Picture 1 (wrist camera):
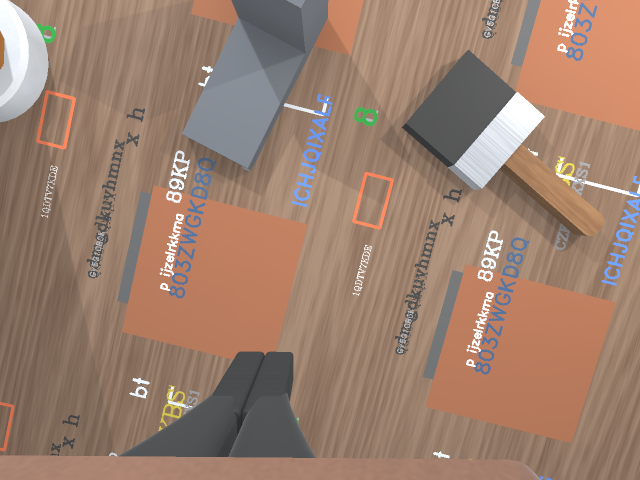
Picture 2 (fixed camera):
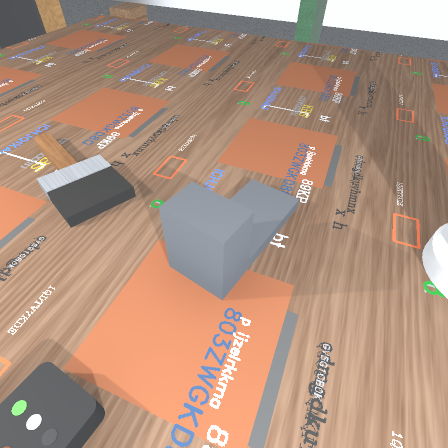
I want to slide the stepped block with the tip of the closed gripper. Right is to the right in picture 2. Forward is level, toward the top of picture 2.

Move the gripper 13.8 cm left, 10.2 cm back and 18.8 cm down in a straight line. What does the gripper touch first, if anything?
The paintbrush
